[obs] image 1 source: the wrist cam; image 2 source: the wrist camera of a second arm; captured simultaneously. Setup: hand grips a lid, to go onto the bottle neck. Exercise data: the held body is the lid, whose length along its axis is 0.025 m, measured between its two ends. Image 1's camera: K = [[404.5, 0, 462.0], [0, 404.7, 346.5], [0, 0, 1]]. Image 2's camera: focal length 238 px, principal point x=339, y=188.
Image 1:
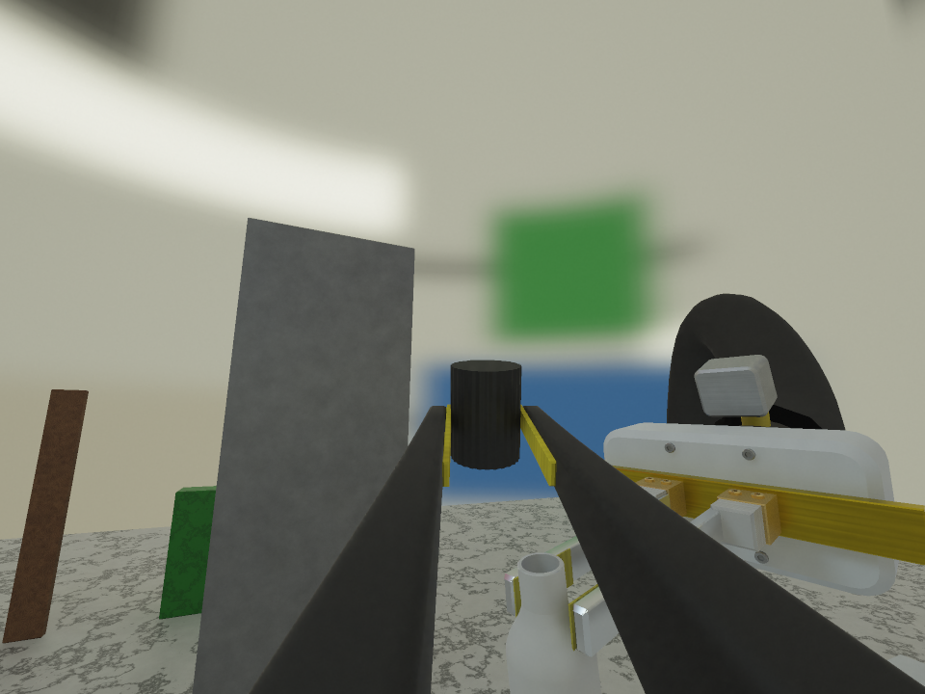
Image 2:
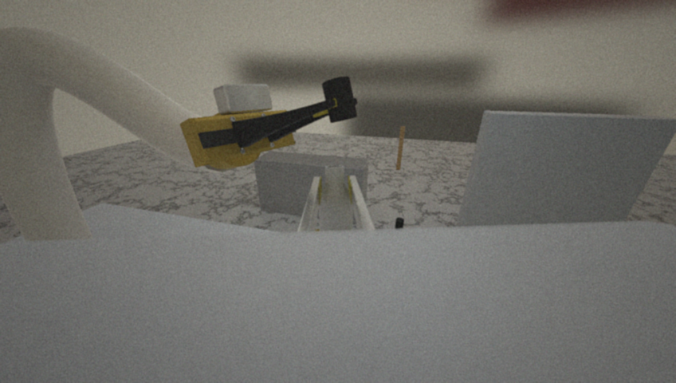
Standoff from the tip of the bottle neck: 30.9 mm
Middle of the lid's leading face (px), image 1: x=485, y=455
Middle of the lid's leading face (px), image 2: x=343, y=119
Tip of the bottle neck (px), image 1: x=540, y=563
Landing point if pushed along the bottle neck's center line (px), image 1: x=497, y=568
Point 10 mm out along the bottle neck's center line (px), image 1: x=535, y=526

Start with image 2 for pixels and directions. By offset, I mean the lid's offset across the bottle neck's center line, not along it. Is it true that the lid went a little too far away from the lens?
Yes

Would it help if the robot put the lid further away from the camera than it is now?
No
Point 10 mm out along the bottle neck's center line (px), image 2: x=334, y=151
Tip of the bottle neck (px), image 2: x=334, y=166
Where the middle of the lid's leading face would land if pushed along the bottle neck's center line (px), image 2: x=344, y=164
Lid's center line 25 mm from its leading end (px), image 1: x=485, y=367

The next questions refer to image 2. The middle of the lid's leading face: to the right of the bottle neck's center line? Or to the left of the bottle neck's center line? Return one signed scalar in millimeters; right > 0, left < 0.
+7.3

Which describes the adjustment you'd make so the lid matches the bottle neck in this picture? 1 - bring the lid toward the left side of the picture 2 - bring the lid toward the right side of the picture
1

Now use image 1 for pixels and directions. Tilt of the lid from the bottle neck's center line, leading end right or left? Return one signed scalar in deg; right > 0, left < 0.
-7

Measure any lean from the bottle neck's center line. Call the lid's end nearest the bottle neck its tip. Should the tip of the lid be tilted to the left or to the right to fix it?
The tip should be tilted to the right.
